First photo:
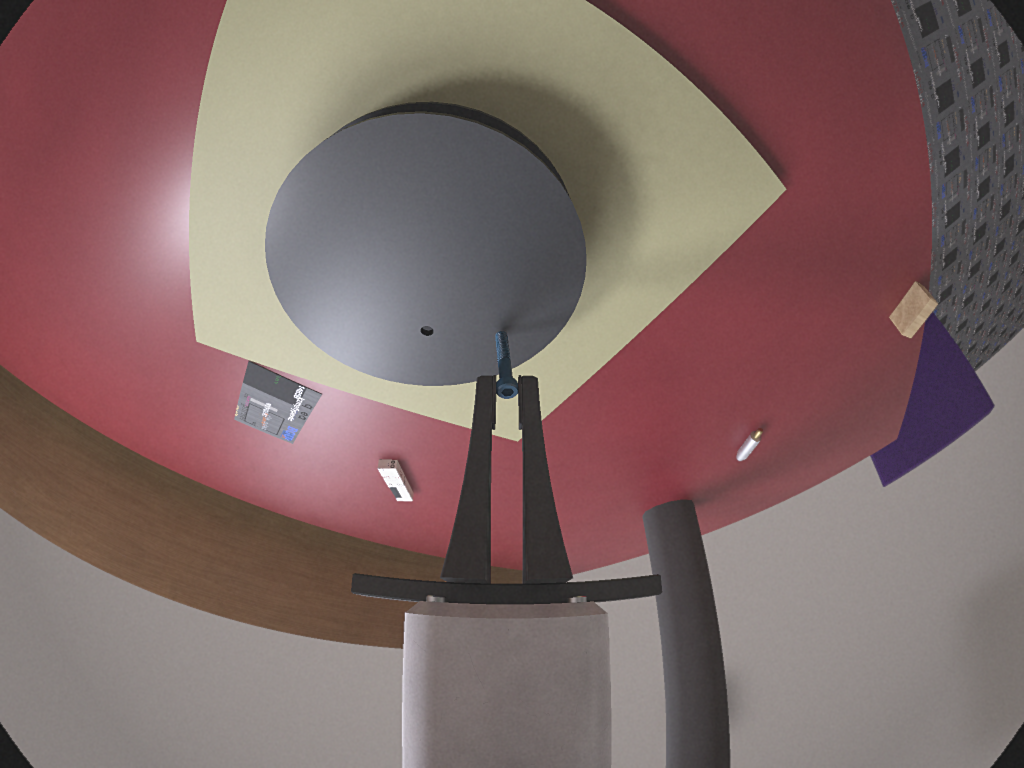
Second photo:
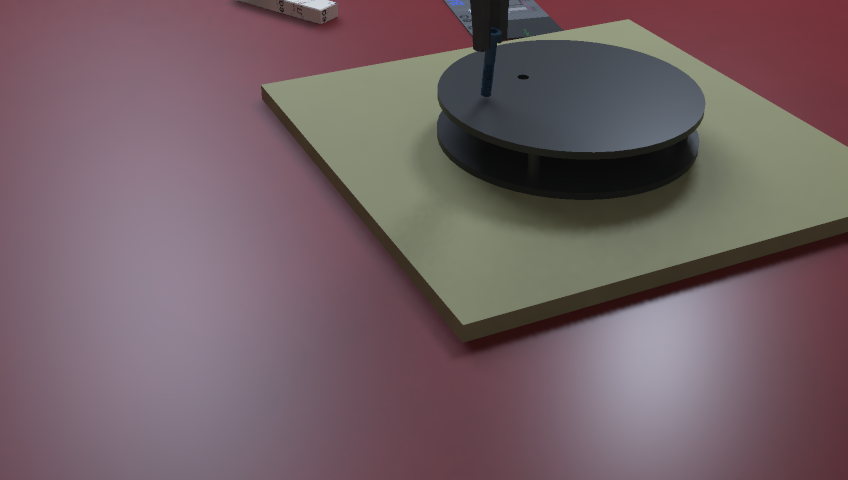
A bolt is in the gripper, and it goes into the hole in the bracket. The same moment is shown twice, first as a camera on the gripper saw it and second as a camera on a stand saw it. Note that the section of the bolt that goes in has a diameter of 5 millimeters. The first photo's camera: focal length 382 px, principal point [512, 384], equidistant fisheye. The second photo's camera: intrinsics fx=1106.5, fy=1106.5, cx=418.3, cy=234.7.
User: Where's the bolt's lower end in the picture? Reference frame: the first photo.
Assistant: [501, 335]

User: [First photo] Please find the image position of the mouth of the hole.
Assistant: [427, 331]

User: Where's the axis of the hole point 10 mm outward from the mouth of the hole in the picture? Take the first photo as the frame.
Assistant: [424, 348]

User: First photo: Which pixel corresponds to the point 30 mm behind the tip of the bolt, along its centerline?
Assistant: [507, 390]

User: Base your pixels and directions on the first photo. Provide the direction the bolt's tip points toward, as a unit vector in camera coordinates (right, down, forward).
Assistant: [-0.09, -0.71, 0.69]

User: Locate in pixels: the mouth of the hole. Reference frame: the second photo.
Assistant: [523, 77]

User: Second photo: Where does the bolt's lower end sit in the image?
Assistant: [485, 94]

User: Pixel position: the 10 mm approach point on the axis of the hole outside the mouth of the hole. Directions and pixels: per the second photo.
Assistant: [524, 57]

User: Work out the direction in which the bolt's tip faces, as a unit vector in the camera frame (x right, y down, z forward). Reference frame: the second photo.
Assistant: [-0.06, 0.79, 0.60]

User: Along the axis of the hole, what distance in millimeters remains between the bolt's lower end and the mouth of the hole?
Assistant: 1.9 mm

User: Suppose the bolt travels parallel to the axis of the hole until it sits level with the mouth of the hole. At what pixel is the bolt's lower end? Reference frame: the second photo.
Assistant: [485, 98]

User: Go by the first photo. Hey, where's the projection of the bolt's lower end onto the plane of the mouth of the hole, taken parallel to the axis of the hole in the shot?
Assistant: [501, 332]

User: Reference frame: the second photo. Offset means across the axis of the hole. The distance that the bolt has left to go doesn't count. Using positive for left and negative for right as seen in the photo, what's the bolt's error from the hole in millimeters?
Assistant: +16.4 mm

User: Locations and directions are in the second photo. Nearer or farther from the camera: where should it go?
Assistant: farther

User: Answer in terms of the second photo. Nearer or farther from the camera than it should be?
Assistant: nearer

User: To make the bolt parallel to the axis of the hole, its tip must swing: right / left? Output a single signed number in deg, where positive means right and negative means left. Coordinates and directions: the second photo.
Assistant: 3

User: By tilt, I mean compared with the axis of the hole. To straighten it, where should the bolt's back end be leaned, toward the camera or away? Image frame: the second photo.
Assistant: It should be leaned away from the camera.

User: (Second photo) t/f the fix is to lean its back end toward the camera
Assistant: false
